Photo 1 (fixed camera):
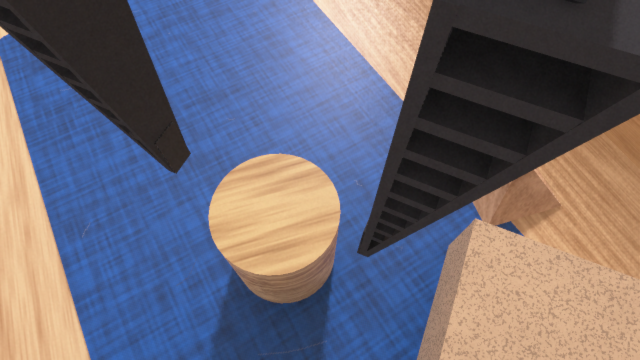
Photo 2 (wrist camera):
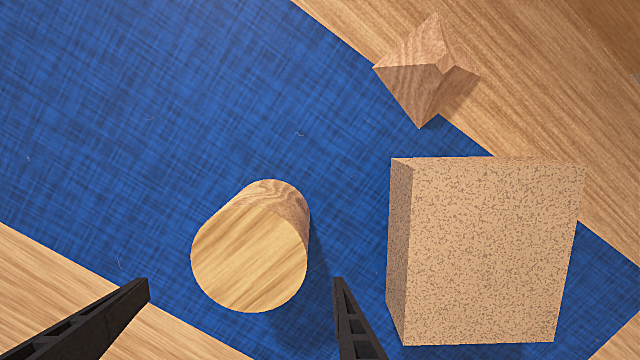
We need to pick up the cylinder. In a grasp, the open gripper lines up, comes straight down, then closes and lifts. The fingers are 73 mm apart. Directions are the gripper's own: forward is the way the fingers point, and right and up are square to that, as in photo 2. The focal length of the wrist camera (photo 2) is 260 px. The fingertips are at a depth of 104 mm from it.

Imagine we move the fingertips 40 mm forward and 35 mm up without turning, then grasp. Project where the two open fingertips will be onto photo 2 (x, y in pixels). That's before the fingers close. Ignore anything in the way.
(189, 182) and (329, 182)

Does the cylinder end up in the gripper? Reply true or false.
false
